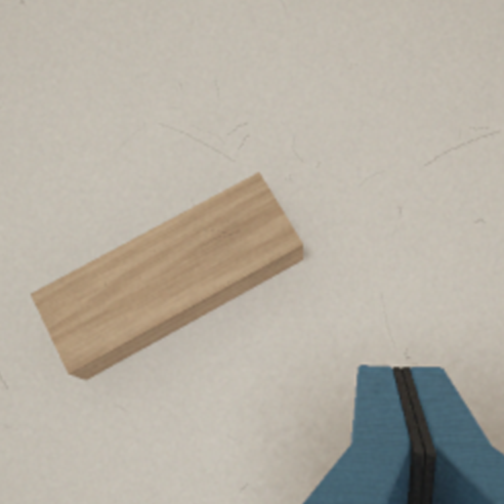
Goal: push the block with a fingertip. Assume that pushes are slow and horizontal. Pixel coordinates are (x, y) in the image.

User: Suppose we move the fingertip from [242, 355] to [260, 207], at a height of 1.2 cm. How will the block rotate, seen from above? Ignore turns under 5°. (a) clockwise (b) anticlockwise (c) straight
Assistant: b
